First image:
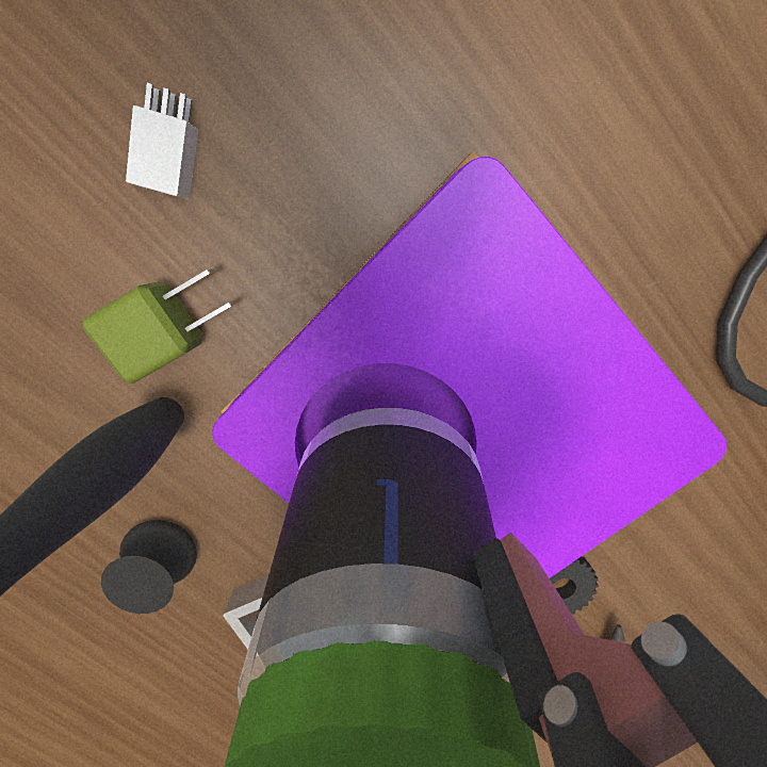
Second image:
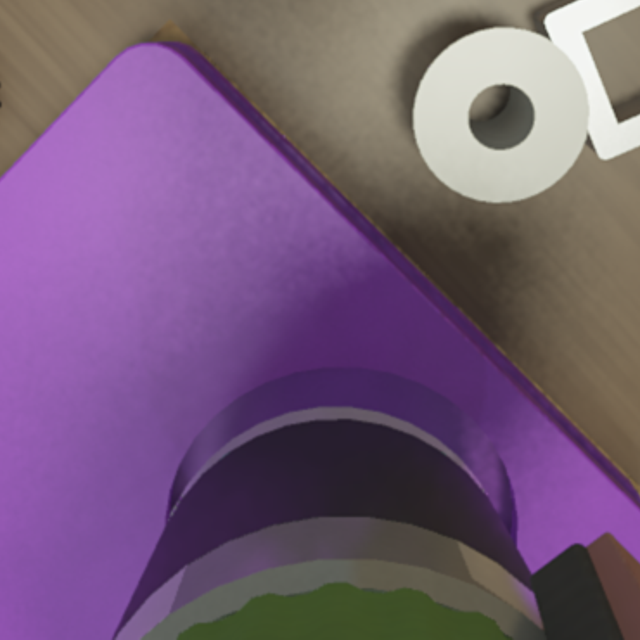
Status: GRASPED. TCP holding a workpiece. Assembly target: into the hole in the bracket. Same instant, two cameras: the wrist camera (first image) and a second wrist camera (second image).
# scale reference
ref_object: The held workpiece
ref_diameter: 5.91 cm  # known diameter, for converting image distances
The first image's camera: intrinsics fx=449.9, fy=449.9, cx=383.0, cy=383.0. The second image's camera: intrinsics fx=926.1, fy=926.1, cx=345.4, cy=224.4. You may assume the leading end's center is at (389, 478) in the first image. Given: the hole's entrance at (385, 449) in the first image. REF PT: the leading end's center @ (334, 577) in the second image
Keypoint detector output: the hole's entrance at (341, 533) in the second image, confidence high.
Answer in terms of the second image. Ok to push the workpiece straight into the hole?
No. Tilt the workpiece's back end 11 deg away from the viewer, pivoting on its leading end. Then push it straight in.
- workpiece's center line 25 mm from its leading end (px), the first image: (388, 539)
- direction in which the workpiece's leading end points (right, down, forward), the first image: [0.03, -0.51, 0.86]
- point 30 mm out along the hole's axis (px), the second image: (342, 636)
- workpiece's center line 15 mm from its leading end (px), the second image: (335, 617)
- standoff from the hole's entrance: 17 mm
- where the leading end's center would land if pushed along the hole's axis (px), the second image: (334, 525)
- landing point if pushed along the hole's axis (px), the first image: (389, 453)
